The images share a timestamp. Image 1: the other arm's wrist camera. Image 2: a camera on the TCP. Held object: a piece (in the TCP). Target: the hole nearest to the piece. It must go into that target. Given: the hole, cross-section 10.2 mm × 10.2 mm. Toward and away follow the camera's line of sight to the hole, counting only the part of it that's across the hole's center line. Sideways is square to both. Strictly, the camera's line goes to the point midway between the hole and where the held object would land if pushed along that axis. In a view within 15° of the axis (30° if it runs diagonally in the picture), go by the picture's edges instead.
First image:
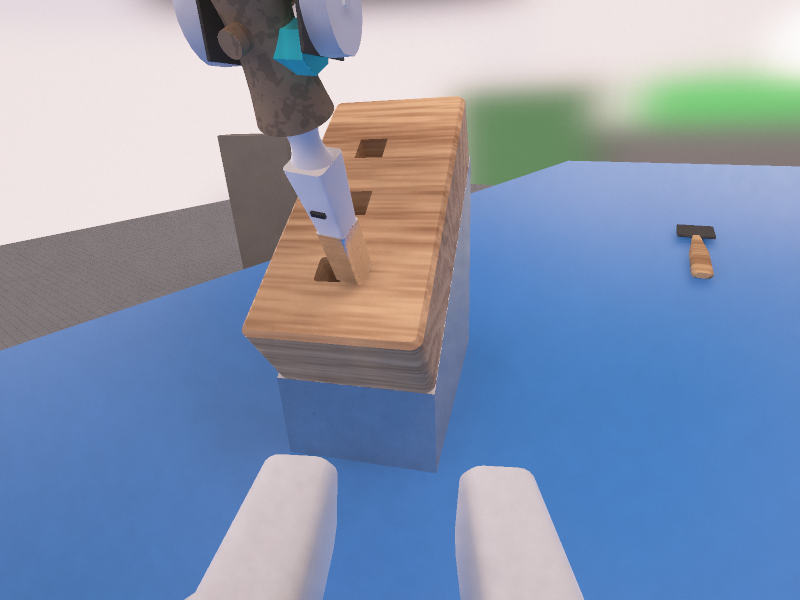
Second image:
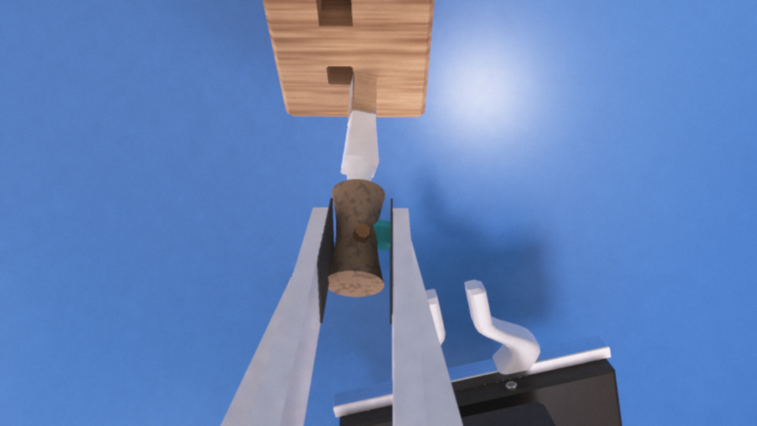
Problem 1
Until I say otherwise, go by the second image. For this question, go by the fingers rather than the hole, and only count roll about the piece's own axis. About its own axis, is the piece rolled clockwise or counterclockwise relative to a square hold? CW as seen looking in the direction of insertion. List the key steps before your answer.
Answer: Across its tip, its midline runs from [352, 79] to [374, 83]
Square in the fingers, that would run from [352, 81] to [374, 81]
So it's rolled about 14° clockwise
Answer: clockwise
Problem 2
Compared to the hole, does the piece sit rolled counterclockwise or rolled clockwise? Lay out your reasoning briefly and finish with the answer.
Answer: Across its tip, its midline runs from [352, 79] to [374, 83]
Matched to the hole, that would run from [352, 81] to [374, 81]
So it's rolled about 14° clockwise
Answer: clockwise
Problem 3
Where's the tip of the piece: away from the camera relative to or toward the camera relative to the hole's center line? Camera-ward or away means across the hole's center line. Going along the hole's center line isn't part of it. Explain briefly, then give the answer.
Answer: The second image: tip at [363, 81], hole at [340, 75]
The first image: tip at [354, 272], hole at [331, 269]
Let g be the gap along the axis, d the offset away from the second image's camera, and s the offset to the right in the second image
s ≈ 9.1 mm
In the second image it looks 1.6 mm out along the axis: 0.73 g + 0.69 d - 0.02 s = 1.6
In the first image it looks -4.1 mm out along the axis: 0.68 g - 0.56 d - 0.48 s = -4.1
Solving: g = 1.3 mm, d = 1.2 mm
Answer: away
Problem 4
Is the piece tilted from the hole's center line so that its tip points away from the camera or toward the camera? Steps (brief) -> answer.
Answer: Tip at [363, 81]
50 mm back along its center line: [358, 183]
If it were straight, that would be at [359, 188]
The difference has a component of 4.8 px toward the camera
At about 1.58 px/mm, that's 4.8 / 1.58 = 3.0 mm
Its back end leans asin(3.0 / 50) = 3° that way, so its tip points away from the camera
Answer: away
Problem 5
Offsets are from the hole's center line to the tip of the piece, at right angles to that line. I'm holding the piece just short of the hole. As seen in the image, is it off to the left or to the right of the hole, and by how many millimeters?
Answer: To the right, 9.1 mm
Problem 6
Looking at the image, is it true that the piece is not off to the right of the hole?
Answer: No
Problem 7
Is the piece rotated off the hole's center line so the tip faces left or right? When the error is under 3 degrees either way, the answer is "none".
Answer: none
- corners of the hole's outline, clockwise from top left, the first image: [321, 256], [349, 257], [341, 282], [312, 281]
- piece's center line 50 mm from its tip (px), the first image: [302, 132]
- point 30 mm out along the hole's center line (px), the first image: [298, 202]
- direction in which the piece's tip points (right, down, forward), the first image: [0.17, 0.61, 0.78]
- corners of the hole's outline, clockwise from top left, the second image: [326, 66], [352, 66], [353, 84], [328, 84]
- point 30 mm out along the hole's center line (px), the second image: [336, 136]
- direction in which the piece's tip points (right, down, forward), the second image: [0.02, -0.83, 0.56]
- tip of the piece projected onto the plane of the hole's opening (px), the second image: [363, 79]
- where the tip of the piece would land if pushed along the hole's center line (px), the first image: [355, 275]
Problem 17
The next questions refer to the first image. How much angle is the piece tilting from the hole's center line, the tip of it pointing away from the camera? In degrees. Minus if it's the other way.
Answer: -3
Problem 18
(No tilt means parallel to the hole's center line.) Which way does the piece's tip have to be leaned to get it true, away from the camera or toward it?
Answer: Away
